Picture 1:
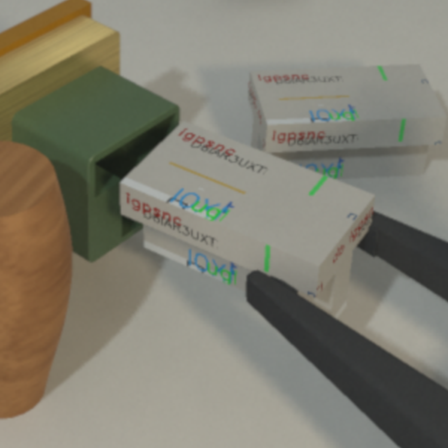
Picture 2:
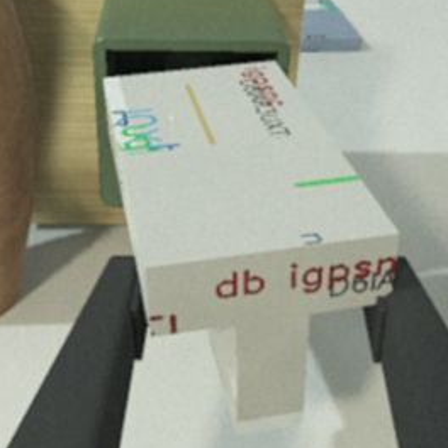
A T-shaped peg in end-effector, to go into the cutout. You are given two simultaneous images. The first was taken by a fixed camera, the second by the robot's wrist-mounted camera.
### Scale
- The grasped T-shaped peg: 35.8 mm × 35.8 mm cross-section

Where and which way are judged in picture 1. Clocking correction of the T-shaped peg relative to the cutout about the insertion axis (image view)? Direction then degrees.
CW 3 deg
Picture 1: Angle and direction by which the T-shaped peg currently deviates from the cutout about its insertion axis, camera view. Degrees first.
3° counterclockwise
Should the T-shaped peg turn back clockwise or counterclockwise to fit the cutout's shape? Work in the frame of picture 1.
clockwise
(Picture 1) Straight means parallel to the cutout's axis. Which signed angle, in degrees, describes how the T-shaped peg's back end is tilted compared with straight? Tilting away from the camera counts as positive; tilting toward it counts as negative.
+6°
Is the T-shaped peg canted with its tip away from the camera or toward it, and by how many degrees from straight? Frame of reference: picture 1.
Tip toward the camera, 6°
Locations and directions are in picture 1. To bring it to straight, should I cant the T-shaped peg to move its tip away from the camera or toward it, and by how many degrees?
Tip away from the camera, 6°
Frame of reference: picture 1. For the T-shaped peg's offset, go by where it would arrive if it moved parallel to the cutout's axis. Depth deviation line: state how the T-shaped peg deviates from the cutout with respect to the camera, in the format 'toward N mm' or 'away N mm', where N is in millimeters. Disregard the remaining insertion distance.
away 1.0 mm
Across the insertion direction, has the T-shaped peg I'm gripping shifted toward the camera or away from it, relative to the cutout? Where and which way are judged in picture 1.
It has shifted away from the camera.
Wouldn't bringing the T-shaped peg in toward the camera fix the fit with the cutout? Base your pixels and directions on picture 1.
Yes
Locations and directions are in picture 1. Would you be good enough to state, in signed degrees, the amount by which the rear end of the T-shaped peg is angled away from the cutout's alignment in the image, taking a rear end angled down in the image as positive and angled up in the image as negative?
-6°
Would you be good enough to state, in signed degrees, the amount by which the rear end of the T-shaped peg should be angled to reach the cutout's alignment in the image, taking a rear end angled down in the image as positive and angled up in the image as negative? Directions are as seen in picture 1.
+6°
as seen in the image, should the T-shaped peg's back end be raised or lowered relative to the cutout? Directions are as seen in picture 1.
it should be lowered.
